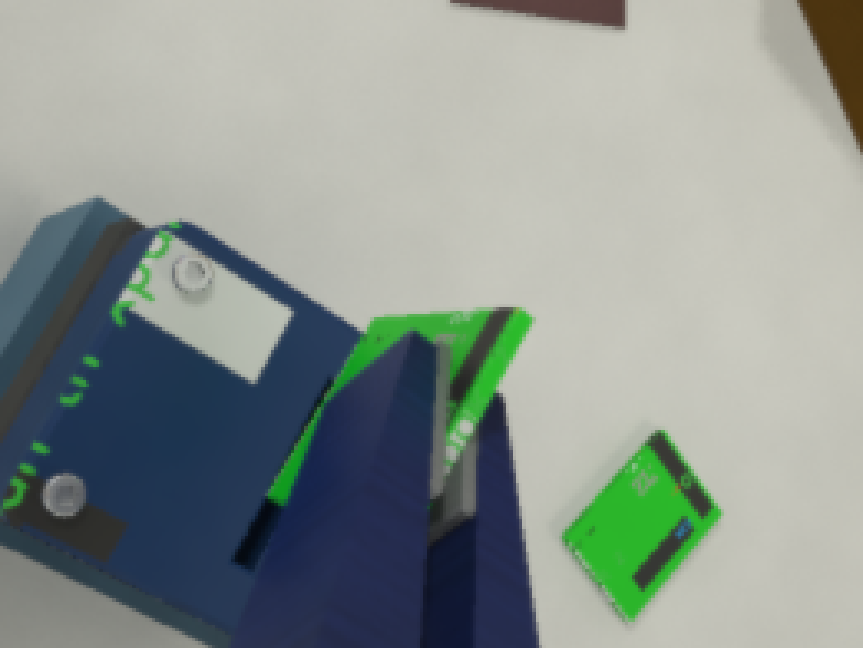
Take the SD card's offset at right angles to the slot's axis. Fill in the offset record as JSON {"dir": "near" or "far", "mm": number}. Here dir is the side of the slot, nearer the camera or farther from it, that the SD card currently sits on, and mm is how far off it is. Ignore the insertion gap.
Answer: {"dir": "near", "mm": 2.0}
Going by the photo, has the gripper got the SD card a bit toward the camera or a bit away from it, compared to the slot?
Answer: A bit toward the camera, 2.0 mm.
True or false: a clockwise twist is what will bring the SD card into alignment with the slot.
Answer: False
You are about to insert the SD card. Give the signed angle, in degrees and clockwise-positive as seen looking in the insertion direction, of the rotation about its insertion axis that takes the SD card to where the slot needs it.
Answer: -4°
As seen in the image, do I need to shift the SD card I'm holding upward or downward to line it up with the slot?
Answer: downward
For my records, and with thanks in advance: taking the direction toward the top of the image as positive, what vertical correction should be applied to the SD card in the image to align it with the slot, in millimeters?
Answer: -8.2 mm
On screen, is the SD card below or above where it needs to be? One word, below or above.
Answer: above
